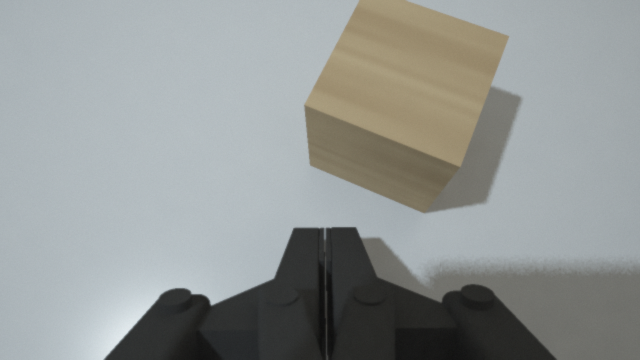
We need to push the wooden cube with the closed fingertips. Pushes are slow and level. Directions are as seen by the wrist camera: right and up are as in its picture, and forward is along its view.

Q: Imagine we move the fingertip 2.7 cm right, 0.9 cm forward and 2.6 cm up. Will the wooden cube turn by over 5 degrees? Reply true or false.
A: true
